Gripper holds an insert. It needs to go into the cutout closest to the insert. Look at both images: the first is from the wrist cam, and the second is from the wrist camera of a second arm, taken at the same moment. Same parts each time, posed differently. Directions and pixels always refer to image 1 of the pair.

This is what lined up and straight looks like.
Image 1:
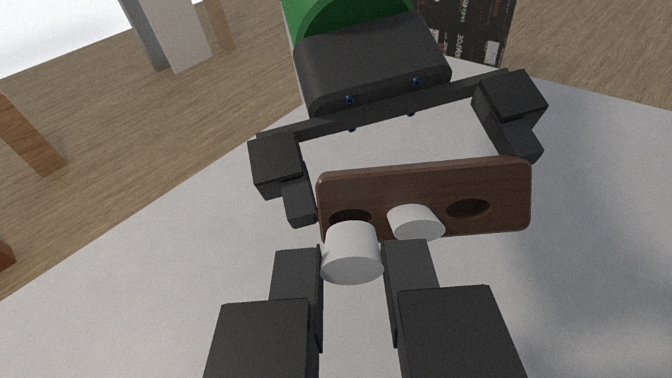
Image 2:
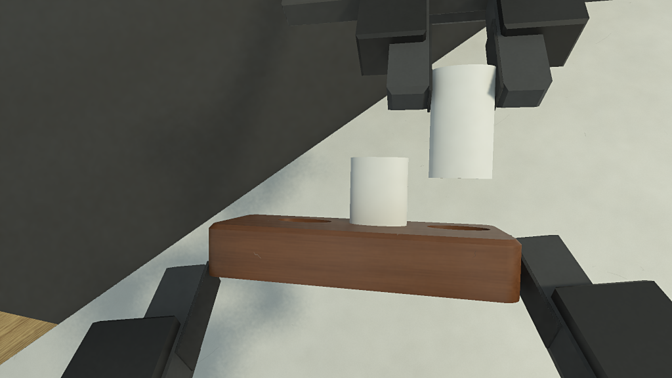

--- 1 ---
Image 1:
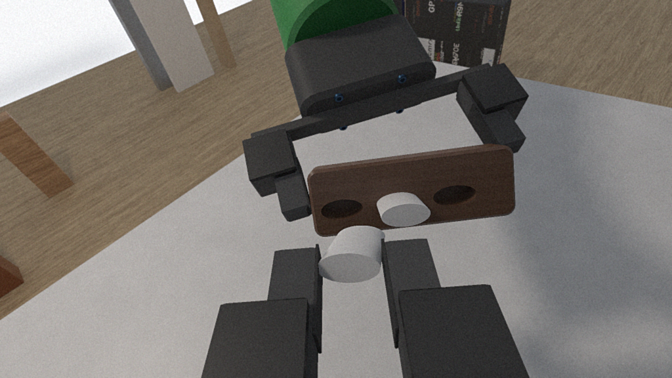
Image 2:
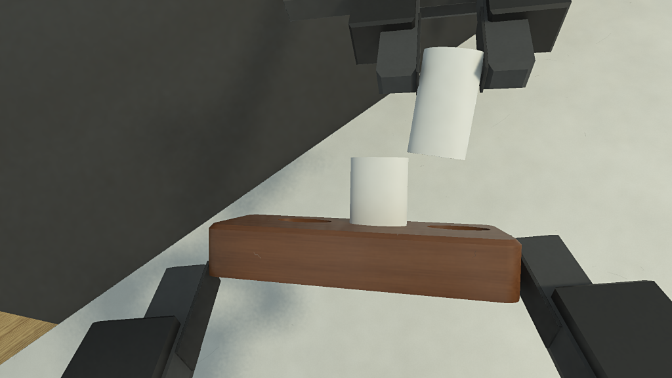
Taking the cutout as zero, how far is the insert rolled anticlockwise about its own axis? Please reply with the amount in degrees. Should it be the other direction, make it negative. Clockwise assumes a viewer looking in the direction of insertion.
-3
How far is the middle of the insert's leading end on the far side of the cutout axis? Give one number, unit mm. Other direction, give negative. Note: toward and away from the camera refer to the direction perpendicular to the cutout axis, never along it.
5.3
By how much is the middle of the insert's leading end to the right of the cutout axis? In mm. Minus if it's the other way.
7.7
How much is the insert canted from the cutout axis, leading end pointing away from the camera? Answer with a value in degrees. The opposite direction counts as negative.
3
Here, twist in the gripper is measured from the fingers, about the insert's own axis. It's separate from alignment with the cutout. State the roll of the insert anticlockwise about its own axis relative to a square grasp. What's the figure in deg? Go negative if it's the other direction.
-1
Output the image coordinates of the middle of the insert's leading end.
[360, 236]
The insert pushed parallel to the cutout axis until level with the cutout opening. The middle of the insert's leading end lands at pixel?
[359, 220]
